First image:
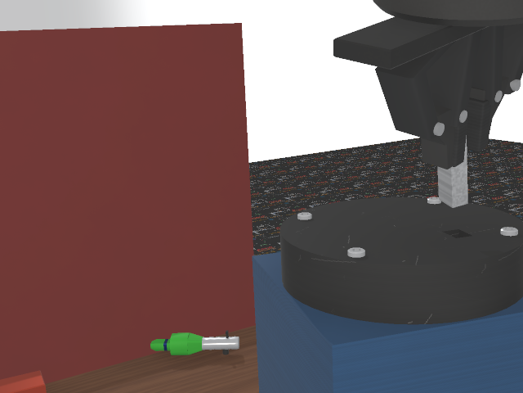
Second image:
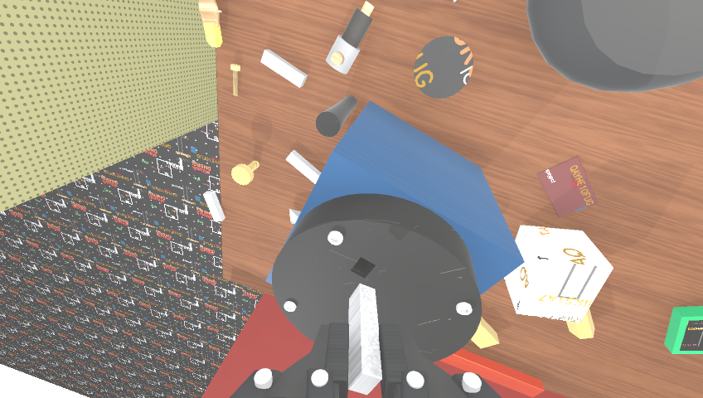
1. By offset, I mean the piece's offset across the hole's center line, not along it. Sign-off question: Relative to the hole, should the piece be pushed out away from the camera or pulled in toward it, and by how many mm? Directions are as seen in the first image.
Out away from the camera, 1 mm
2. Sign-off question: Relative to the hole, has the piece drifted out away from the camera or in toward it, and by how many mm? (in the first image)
In toward the camera, 1 mm
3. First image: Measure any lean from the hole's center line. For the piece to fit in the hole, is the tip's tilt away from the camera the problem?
Yes
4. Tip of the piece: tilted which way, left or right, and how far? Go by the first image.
2.4° to the right
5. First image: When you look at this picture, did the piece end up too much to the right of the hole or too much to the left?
left
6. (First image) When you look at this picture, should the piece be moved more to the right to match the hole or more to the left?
right
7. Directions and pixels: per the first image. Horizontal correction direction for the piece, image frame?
right
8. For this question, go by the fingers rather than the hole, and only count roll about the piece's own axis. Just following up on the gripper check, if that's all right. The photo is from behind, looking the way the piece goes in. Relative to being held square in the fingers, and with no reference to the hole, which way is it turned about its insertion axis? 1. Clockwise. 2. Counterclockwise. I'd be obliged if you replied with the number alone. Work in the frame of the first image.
1
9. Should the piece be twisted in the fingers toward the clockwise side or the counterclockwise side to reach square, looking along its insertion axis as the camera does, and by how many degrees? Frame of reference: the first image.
the counterclockwise side, 25.4 degrees
